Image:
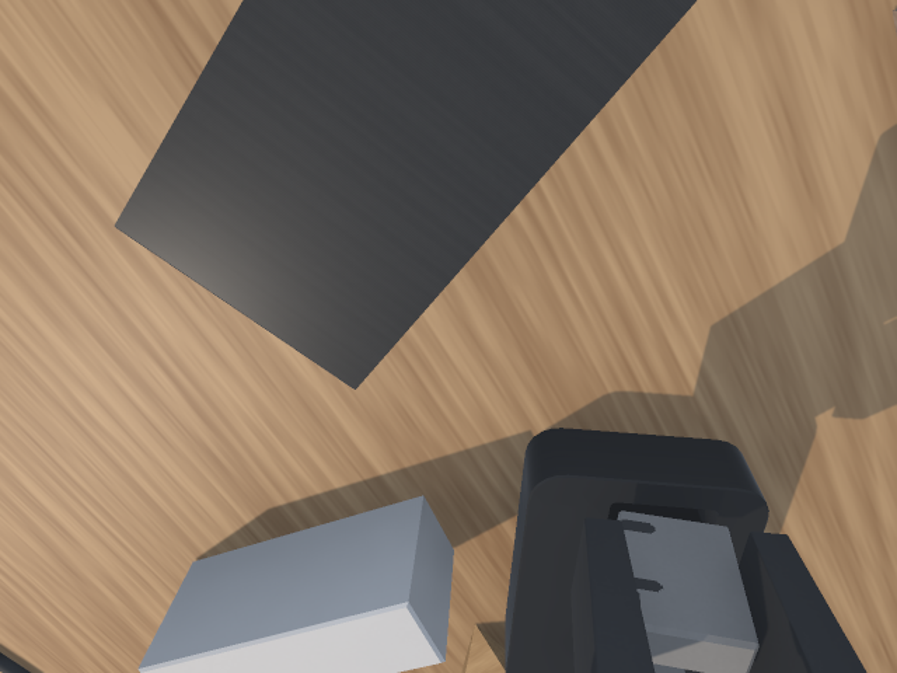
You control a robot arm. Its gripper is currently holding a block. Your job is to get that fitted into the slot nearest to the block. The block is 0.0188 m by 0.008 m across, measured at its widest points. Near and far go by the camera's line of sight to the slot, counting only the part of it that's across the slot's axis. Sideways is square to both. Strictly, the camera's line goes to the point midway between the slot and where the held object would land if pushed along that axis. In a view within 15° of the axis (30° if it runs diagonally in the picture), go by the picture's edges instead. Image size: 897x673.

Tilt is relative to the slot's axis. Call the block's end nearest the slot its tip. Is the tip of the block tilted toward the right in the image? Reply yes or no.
yes
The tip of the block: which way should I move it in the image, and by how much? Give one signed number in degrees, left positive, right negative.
5°
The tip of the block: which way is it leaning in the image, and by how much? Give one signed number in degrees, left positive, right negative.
-5°
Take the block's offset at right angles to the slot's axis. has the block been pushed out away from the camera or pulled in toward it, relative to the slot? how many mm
pulled in toward the camera, 2.7 mm
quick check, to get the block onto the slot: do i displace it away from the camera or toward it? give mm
away from the camera, 2.7 mm
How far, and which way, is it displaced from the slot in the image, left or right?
1.0 mm right
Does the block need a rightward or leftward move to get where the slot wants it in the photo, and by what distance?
Leftward, 1.0 mm
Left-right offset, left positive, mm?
-1.0 mm
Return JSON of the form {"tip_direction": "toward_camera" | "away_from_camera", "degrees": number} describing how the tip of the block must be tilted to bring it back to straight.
{"tip_direction": "toward_camera", "degrees": 2}
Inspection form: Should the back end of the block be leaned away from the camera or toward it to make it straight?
The back end should be leaned 2° away from the camera.
